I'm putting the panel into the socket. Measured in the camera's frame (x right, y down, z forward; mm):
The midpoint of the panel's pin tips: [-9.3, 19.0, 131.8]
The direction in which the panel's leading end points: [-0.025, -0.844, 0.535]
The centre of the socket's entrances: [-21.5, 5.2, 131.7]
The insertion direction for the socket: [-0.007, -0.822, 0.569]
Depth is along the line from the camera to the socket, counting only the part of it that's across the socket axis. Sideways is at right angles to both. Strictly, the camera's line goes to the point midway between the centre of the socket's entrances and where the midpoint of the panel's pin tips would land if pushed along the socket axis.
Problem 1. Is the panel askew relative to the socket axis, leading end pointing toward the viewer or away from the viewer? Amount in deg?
Toward, 2°

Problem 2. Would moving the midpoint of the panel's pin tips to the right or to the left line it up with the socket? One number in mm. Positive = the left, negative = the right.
13.1

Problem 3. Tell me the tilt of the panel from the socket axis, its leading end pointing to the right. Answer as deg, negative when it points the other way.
-1

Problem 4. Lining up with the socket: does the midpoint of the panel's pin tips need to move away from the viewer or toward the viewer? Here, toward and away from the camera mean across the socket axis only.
Toward
